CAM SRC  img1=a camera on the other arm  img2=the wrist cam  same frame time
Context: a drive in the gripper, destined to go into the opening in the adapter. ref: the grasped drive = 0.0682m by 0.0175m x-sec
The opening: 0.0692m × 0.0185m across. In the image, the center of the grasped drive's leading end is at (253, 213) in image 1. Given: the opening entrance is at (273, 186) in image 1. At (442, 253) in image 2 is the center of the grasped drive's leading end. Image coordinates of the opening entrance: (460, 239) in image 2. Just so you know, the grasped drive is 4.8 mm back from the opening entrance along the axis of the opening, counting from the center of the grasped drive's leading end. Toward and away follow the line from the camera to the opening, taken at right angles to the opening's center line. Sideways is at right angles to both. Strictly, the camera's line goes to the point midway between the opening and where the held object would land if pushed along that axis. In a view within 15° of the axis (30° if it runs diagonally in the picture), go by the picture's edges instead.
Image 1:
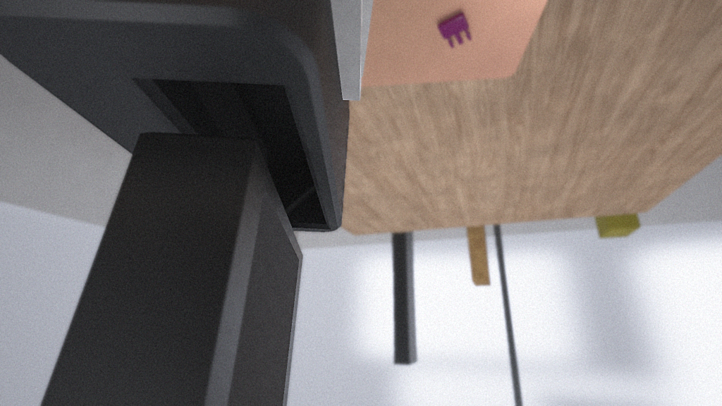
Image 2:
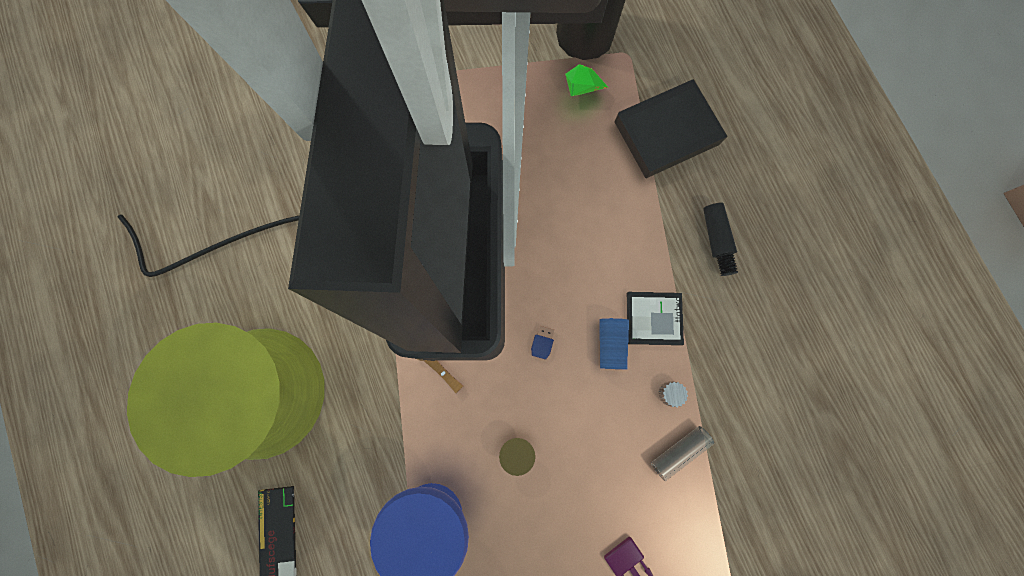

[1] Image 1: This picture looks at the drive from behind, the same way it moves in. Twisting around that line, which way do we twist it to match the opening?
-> Counterclockwise.
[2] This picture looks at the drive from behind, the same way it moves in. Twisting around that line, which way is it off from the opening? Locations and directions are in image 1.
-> Clockwise.
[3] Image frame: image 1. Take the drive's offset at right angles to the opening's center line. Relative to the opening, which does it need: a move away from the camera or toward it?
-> toward
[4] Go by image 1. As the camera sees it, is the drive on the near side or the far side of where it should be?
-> the far side
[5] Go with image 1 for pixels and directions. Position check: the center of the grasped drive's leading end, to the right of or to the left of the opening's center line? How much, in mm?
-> Left, 3.6 mm
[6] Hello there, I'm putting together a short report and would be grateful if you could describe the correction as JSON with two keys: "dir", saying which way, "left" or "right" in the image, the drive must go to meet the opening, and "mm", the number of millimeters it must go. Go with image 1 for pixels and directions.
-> {"dir": "right", "mm": 3.6}
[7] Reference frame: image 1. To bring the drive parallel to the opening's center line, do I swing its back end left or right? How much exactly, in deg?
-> Right, 1 deg
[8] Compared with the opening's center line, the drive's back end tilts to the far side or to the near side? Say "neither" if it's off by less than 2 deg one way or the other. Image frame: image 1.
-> Near side
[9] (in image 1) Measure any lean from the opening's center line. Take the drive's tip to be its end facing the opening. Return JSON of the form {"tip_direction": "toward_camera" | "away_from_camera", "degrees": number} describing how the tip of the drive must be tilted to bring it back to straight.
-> {"tip_direction": "toward_camera", "degrees": 4}
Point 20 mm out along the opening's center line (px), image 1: (260, 272)
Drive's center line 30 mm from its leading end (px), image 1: (230, 345)
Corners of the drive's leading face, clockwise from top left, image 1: (153, 131), (251, 137), (300, 251), (254, 248)
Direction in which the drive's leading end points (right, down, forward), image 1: [0.04, -0.91, 0.40]
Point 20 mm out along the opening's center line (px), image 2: (453, 222)
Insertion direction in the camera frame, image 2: [0.02, 0.18, 0.98]
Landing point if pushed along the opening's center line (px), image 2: (444, 257)
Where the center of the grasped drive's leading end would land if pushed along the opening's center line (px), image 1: (256, 195)
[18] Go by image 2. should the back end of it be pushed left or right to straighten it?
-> left
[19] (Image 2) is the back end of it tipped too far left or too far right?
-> right
